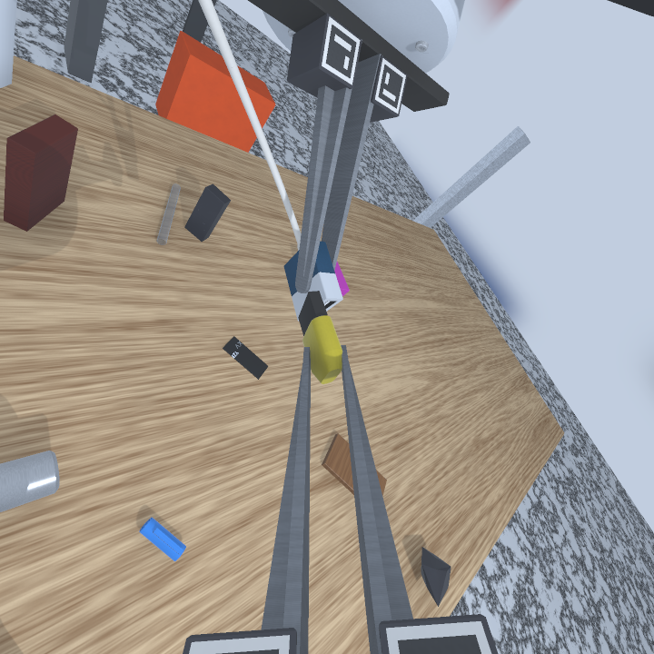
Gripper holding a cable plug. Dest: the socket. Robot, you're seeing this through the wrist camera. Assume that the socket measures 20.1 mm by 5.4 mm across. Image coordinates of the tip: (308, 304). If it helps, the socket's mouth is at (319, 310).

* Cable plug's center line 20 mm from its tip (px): (321, 346)
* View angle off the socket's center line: 70.6°
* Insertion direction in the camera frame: [-0.27, -0.91, 0.30]
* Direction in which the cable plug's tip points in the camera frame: [-0.30, -0.84, 0.45]
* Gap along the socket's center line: 1.7 mm
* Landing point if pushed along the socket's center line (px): (307, 300)
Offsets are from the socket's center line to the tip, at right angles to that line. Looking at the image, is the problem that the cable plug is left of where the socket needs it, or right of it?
It's left of it.
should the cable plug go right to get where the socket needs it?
yes
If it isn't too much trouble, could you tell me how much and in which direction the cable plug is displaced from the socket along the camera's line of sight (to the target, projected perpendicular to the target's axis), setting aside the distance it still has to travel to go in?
15.7 mm toward the camera
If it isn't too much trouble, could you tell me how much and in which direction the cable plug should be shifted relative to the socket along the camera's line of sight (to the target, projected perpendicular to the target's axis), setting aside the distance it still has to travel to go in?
15.7 mm away from the camera
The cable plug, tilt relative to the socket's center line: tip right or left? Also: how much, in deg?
Left, 2.4°
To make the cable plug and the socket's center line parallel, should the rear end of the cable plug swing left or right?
Left
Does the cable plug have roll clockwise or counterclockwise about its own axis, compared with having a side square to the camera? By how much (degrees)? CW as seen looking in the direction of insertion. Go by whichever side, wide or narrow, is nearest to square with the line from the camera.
Clockwise, 23.0°
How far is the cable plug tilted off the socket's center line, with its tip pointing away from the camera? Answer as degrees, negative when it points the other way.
9.1
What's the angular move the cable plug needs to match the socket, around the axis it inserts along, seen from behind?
17.3 degrees clockwise
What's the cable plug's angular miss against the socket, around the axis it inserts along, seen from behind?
17.3 degrees counterclockwise
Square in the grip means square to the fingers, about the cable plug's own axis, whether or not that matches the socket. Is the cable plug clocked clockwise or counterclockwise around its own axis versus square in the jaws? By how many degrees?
Clockwise, 17.7°
